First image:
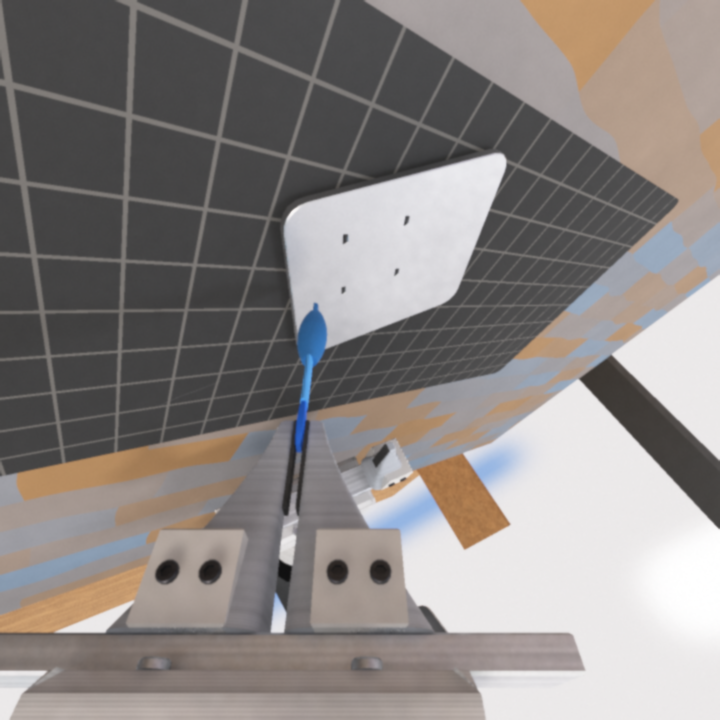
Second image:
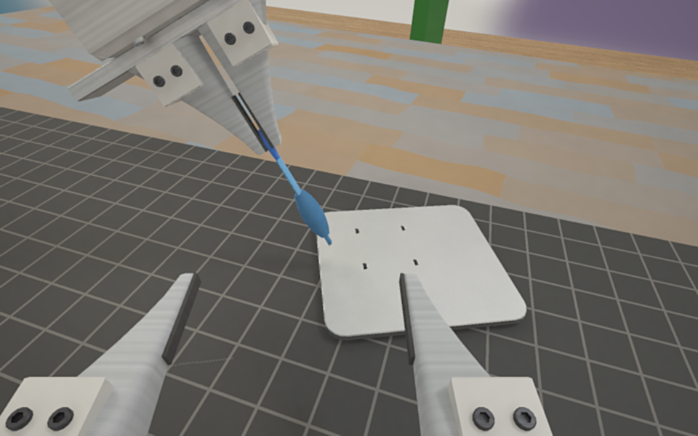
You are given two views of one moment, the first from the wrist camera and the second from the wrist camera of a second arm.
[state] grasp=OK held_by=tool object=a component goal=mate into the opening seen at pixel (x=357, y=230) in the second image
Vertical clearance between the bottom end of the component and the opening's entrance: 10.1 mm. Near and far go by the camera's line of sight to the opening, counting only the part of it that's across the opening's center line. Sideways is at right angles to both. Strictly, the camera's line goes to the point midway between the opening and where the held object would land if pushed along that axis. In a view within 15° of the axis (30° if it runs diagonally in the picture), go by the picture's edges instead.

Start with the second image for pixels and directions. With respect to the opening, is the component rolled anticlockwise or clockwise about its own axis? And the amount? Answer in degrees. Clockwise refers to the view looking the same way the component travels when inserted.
Clockwise, 2 degrees
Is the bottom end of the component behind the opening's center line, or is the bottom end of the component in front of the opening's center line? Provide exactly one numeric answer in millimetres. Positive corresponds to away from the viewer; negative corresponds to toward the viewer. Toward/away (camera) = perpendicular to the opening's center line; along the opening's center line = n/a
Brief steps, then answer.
The second image: tip at (330, 243), opening at (357, 230)
The first image: tip at (316, 306), opening at (345, 239)
Let g be the gap along the axis, d the offset away from the second image's camera, and s the offset to the right in the second image
s ≈ -14.3 mm
In the second image it looks -7.2 mm out along the axis: 0.75 g + 0.66 d + 0.03 s = -7.2
In the first image it looks 13.2 mm out along the axis: 0.73 g - 0.54 d + 0.42 s = 13.2
Solving: g = 10.2 mm, d = -21.8 mm
Answer: -21.8
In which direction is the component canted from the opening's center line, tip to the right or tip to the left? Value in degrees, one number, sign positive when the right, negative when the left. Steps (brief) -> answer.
Tip at (330, 243)
50 mm back along its center line: (278, 159)
If it were straight, that would be at (330, 157)
The difference has a component of 54.7 px to the left
At about 2.26 px/mm, that's 54.7 / 2.26 = 24.2 mm
Its tail end leans asin(24.2 / 50) = 29° that way, so its tip points to the right
Answer: 29
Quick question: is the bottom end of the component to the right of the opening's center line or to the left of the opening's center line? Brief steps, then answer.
Tip at (330, 243), opening at (357, 230)
Gap along the axis ≈ 10.1 mm
Pushed straight in, it lands at (330, 257)
Its miss has a component of 25.9 px to the left
Scale that way ≈ 1.8 px/mm
Offset = 25.9 / 1.8 = 14.4 mm
Answer: Left
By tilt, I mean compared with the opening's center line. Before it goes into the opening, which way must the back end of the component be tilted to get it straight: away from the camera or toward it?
The back end must be tilted 12° toward the camera.
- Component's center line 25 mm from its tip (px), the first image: (311, 348)
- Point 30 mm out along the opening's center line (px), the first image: (384, 293)
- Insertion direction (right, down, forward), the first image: [-0.46, -0.76, 0.46]
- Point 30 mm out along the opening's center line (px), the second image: (359, 187)
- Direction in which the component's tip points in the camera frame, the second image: [0.45, 0.79, 0.41]
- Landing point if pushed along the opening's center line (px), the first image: (306, 289)
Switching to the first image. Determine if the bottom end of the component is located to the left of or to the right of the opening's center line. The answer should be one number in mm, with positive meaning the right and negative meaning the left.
-23.7
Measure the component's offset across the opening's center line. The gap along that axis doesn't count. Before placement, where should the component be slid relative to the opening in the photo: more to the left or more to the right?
It should be slid more to the right.
